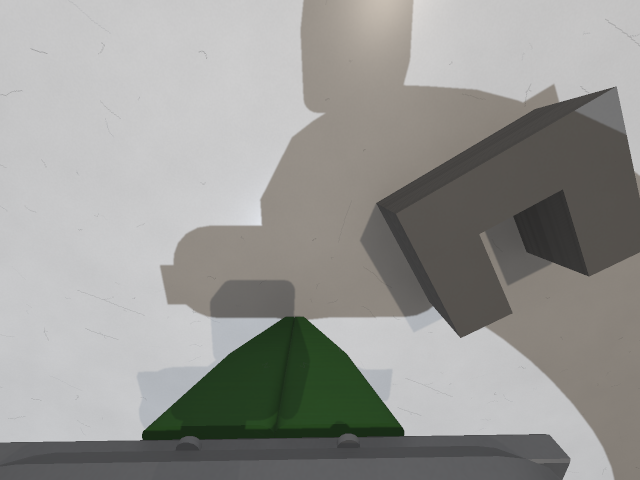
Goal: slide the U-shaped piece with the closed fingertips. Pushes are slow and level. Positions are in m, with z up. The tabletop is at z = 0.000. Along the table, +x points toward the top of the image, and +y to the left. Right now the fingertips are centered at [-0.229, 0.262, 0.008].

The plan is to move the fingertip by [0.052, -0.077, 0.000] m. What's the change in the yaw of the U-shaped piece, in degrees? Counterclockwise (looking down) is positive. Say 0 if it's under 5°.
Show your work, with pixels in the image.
The push goes from [295, 324] to [472, 217].
In the image, it goes mostly right.
The center of mass is at [494, 215]. Projected to the push's height, it's at [485, 212].
The push's line passes through the center of mass.
Pushing right, through the center of mass, slides it with almost no turn.
Answer: 0

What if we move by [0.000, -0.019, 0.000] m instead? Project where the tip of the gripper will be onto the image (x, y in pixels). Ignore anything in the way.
[335, 324]

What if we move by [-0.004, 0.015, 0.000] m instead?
[264, 332]
